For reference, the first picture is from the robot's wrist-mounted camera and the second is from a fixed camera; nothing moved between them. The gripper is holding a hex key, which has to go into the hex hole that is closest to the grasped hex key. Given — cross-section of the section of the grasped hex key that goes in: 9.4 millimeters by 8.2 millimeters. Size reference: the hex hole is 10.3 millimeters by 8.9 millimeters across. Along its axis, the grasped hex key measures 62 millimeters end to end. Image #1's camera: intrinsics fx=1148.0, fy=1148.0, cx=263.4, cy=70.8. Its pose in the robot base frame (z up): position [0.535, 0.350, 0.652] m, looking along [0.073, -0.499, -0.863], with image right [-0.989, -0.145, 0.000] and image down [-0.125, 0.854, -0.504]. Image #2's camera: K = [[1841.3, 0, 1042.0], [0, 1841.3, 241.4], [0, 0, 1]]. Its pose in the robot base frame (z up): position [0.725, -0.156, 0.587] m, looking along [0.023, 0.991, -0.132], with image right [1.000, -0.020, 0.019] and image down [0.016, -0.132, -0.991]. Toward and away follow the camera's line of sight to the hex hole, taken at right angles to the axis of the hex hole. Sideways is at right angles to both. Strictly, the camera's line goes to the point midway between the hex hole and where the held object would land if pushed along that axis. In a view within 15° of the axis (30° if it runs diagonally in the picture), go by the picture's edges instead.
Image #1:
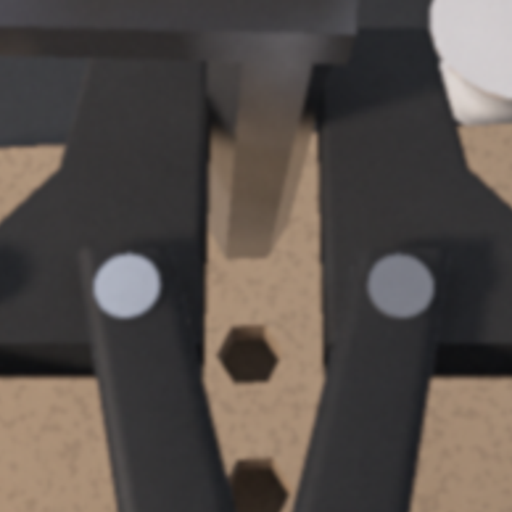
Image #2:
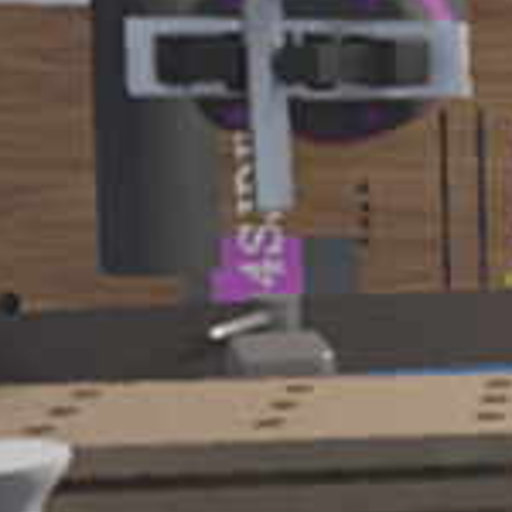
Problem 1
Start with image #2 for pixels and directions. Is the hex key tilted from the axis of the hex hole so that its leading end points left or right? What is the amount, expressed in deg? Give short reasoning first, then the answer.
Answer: Leading end at [272, 209]
30 mm back along its center line: [265, 88]
If it were straight, that would be at [268, 88]
The difference has a component of 3.0 px left
At about 4.41 px/mm, that's 3.0 / 4.41 = 0.7 mm
Its top leans asin(0.7 / 30) = 1° that way, so its leading end points right
Answer: 1 degree right

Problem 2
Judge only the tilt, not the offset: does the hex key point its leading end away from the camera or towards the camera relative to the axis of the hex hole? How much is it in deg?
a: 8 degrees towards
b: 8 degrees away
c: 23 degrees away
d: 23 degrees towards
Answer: a

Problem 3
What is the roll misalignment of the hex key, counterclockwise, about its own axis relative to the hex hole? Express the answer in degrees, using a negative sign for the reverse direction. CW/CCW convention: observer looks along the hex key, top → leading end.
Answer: -3
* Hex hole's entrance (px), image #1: [249, 353]
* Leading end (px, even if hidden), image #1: [246, 224]
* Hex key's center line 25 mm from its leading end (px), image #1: [256, 152]
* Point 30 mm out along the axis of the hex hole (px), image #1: [247, 285]
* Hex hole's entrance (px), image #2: [280, 405]
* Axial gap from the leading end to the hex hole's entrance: 49.4 mm
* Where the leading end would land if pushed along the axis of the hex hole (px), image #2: [280, 405]
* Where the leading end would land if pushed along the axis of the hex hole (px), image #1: [250, 352]

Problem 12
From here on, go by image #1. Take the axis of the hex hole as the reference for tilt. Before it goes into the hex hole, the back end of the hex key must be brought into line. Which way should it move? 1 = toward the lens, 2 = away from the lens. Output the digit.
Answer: 2
